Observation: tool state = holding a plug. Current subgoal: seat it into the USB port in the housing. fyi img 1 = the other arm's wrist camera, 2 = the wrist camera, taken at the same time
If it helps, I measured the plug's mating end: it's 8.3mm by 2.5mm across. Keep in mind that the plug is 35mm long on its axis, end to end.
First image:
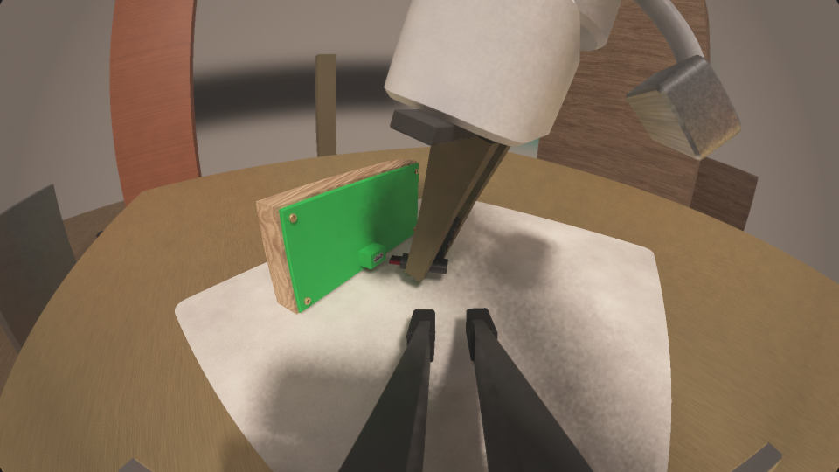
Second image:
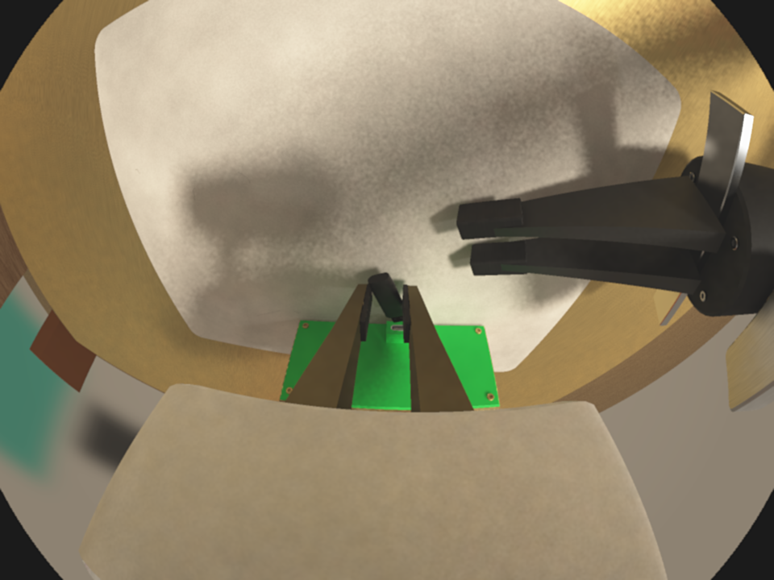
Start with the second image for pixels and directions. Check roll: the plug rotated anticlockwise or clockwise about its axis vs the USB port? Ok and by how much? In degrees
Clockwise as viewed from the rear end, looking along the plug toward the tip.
0°
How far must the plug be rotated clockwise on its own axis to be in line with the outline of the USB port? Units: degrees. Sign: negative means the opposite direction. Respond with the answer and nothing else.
0
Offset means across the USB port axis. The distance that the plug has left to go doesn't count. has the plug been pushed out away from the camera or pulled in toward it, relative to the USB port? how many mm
pulled in toward the camera, 1.4 mm
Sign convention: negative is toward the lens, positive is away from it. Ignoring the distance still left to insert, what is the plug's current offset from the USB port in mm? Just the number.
-1.4
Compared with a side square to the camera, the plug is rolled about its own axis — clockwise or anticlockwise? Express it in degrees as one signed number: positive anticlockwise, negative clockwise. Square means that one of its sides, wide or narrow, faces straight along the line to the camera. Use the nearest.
-21
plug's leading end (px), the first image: (390, 259)
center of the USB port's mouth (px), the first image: (378, 257)
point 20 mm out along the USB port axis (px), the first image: (405, 266)
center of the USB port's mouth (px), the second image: (399, 327)
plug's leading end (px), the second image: (399, 320)
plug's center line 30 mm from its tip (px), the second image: (381, 284)
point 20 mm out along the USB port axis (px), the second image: (400, 306)
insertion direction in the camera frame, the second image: [-0.01, 0.69, 0.72]
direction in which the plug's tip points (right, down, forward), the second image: [0.34, 0.68, 0.65]
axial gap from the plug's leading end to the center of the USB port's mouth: 9.2 mm
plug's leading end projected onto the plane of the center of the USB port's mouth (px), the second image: (399, 329)
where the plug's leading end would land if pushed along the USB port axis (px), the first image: (378, 255)
